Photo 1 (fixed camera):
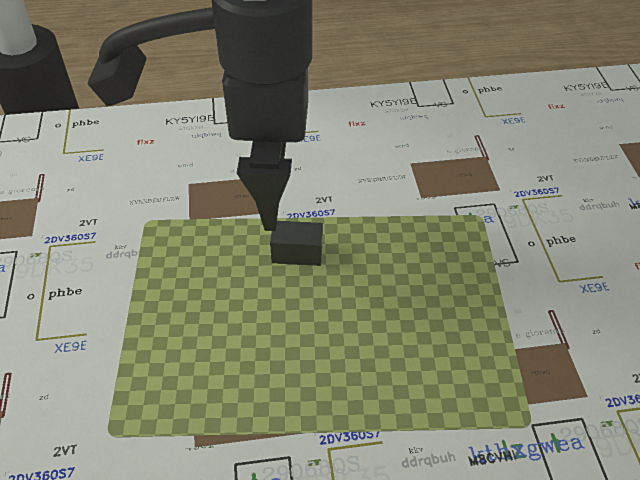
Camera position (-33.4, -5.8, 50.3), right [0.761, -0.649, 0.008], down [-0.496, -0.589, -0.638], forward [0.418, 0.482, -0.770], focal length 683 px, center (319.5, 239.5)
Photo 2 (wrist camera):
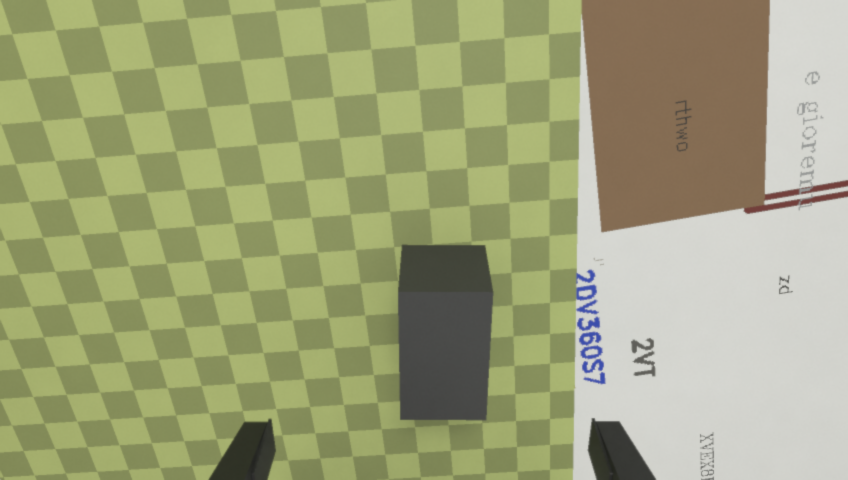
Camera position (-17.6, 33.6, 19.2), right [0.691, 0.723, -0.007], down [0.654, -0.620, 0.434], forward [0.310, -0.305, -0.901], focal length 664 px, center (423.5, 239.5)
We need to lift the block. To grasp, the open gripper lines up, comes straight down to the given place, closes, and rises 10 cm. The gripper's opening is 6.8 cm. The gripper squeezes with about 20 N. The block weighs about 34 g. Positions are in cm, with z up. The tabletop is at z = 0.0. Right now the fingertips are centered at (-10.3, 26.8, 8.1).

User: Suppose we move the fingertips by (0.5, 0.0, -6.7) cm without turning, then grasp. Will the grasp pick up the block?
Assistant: Yes.

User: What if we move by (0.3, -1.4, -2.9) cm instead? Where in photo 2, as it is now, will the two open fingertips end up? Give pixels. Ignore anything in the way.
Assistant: (270, 392) and (529, 391)

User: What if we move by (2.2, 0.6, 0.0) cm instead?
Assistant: (367, 474) and (673, 474)

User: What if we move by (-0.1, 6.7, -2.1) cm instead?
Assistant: (496, 194) and (817, 193)

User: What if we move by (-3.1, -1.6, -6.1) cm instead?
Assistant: (200, 258) and (434, 257)

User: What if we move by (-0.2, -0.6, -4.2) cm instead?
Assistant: (288, 335) and (536, 334)
